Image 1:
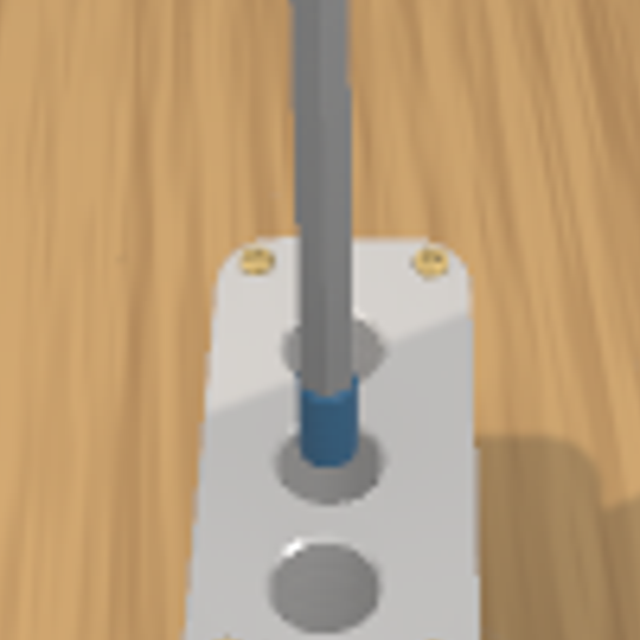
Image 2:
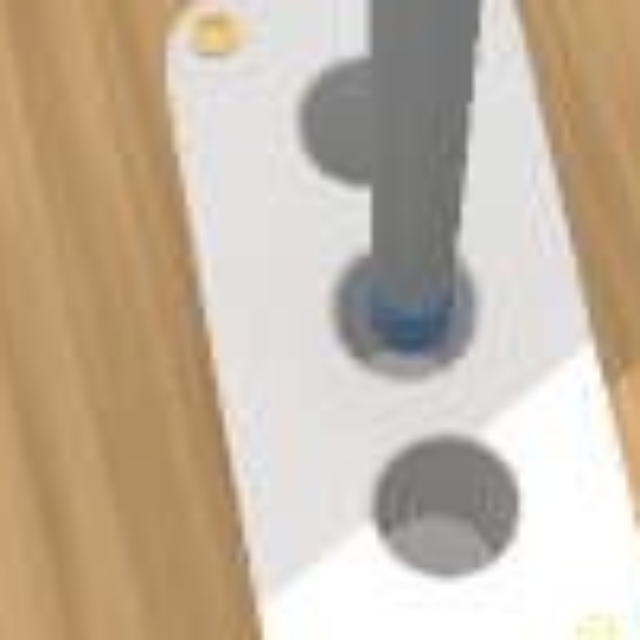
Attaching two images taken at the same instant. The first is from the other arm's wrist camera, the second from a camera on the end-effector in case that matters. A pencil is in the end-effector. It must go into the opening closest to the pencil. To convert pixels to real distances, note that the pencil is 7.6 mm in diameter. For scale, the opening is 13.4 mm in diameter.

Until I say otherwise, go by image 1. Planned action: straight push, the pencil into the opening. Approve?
Yes. It's lined up and straight, so push it straight in.
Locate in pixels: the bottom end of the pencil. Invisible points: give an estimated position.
[328, 450]
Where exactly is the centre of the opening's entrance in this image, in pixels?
[329, 459]
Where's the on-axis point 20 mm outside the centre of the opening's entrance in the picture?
[326, 353]
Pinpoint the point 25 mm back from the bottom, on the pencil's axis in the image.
[325, 316]
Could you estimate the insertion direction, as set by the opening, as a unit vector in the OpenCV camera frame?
[0.02, 0.79, 0.61]
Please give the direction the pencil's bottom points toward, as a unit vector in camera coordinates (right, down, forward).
[0.01, 0.79, 0.61]
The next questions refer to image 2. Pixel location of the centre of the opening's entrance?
[406, 307]
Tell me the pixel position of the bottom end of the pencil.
[411, 319]
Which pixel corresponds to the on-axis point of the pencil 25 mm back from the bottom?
[414, 240]
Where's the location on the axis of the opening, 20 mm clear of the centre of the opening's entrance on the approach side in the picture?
[410, 245]
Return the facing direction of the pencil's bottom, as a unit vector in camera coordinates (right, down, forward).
[0.00, 0.49, 0.87]
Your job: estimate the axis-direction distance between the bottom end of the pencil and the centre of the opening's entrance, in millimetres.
0.2
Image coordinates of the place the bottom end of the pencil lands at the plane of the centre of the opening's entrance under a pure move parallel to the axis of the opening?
[411, 320]
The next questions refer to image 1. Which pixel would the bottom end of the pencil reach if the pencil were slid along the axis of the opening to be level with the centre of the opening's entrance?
[328, 451]
